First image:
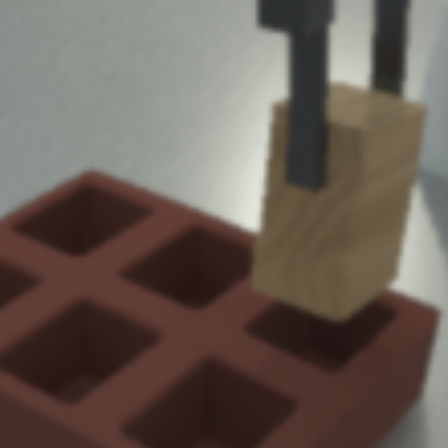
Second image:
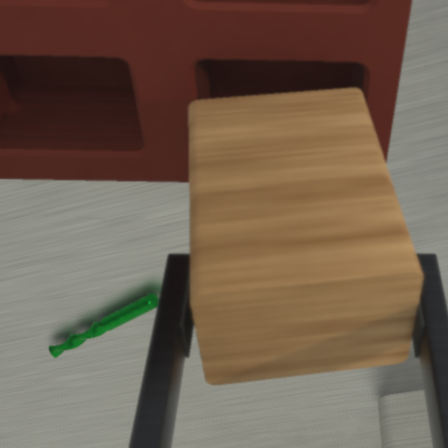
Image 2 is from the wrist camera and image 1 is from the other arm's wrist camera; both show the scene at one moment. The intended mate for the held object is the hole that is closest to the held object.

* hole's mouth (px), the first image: (325, 319)
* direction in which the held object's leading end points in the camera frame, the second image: [-0.13, -0.67, 0.73]
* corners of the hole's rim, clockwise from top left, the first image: (242, 329), (316, 272), (402, 309), (334, 372)
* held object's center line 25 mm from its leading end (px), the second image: (290, 217)
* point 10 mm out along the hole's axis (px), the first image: (328, 291)
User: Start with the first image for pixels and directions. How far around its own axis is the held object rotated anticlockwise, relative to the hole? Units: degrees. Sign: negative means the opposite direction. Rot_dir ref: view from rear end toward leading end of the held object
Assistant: 1
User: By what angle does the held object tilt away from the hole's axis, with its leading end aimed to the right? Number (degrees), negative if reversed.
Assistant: -1
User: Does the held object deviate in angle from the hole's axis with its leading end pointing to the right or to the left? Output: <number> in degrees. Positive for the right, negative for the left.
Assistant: -1
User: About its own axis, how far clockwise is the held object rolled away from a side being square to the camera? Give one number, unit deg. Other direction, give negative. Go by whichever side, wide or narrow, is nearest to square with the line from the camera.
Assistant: 24
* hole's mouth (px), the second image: (279, 113)
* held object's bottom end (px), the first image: (326, 282)
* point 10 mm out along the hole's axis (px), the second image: (278, 139)
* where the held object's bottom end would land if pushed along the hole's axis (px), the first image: (321, 317)
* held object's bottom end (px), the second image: (278, 142)
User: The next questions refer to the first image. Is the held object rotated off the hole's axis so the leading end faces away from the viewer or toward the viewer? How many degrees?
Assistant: toward, 8°
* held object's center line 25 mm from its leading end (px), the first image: (338, 203)
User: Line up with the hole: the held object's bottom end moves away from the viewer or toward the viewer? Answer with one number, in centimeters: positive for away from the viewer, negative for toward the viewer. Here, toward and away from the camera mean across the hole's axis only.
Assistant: -0.05
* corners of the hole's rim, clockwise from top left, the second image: (192, 62), (366, 66), (355, 158), (202, 155)
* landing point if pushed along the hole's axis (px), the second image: (279, 110)
